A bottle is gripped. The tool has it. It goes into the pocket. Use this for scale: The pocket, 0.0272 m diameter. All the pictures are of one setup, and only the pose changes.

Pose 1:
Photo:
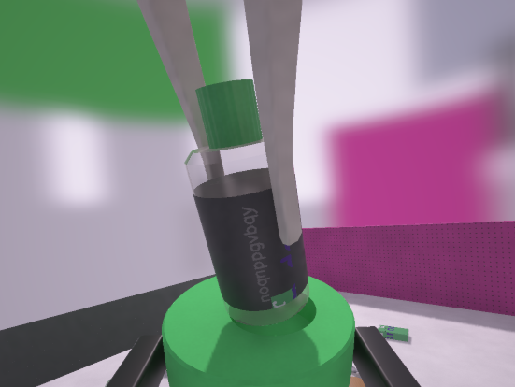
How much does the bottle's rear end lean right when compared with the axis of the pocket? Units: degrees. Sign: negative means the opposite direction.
-8.5
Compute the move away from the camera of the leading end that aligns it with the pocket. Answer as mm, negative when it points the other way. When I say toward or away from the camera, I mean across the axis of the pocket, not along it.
4

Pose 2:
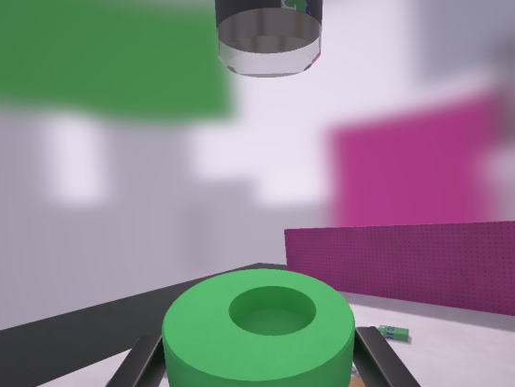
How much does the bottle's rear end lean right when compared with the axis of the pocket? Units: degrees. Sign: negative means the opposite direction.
0.0
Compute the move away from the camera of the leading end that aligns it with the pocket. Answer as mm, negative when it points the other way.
0
